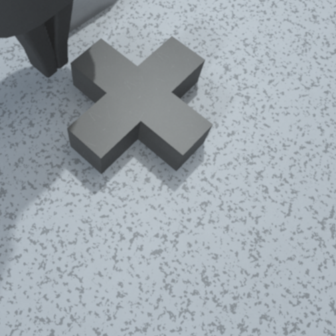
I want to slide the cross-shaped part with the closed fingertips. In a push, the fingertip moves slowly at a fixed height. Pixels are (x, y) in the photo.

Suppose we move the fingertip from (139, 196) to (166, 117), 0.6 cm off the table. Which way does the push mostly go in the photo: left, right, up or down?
up

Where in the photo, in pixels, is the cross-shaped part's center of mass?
(137, 103)

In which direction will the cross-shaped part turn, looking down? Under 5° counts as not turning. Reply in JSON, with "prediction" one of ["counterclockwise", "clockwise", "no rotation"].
{"prediction": "counterclockwise"}
